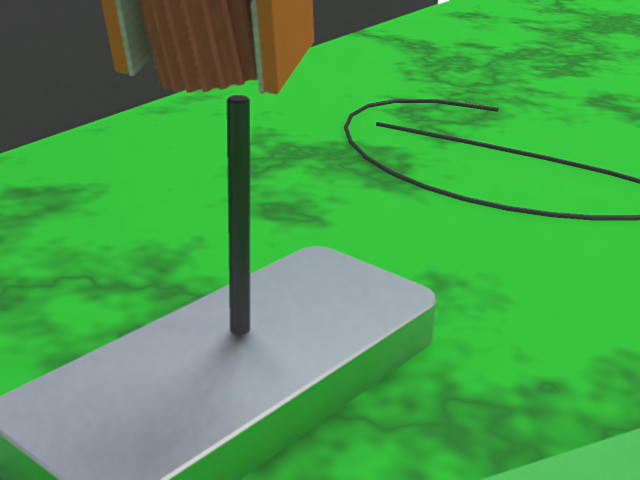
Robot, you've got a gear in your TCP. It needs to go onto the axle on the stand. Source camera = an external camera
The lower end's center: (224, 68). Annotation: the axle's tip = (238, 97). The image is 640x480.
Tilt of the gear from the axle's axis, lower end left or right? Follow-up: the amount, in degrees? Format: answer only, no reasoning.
11.6 degrees right

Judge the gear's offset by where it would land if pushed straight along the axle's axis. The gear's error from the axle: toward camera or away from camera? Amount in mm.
Toward camera, 1.2 mm.

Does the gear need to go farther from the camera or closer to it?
Farther from the camera, by 1.2 mm.

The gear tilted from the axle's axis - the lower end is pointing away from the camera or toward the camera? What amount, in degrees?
1.7 degrees away

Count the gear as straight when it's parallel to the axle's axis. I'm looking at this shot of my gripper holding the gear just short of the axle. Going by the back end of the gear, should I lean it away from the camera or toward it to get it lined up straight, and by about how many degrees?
Away from the camera, 1.7°

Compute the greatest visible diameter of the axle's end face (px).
20

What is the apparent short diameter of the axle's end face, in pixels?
6

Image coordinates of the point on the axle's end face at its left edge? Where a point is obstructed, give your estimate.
(228, 97)

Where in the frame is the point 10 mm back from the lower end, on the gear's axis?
(214, 25)

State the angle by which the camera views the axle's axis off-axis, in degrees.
72.7

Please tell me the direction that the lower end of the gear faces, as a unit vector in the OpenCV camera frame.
[0.17, 0.86, 0.47]

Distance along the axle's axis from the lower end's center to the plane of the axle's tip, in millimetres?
7.1 mm

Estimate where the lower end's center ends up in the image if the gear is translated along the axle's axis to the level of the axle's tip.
(224, 99)
